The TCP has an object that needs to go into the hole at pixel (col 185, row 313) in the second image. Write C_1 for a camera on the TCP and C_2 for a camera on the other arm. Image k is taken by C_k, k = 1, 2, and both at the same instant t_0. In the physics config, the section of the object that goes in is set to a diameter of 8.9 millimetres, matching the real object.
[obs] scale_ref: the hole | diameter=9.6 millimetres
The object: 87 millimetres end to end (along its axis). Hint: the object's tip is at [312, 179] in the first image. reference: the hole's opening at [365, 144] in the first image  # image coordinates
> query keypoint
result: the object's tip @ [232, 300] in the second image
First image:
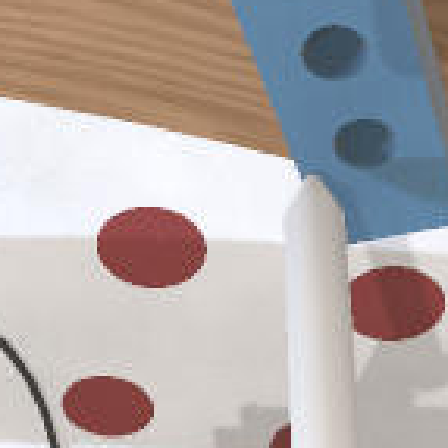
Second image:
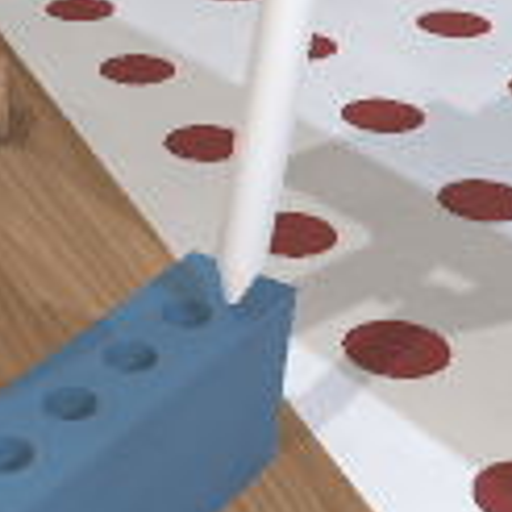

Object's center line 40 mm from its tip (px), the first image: [323, 396]
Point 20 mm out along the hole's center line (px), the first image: [367, 224]
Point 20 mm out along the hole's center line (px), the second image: [194, 210]
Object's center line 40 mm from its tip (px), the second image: [277, 60]
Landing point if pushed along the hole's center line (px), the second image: [229, 327]
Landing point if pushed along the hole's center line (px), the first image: [312, 159]
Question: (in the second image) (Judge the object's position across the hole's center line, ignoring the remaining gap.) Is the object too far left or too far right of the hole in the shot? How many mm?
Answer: Right, 7.8 mm
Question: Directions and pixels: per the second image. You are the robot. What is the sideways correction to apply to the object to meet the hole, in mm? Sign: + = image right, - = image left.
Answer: -7.8 mm
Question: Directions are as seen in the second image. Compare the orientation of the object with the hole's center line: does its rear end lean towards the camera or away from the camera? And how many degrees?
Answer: Away, 8°
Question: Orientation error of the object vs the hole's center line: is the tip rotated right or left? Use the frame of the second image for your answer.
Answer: Left
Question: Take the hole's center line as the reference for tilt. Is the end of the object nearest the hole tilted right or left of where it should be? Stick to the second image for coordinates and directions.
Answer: left
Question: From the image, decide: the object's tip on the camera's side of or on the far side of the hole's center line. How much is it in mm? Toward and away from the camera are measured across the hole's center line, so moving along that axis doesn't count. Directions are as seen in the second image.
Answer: Camera's side, 3.5 mm
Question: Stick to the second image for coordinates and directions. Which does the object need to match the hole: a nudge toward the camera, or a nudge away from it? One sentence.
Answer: It needs a nudge away from the camera.
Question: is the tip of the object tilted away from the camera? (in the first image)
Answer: no
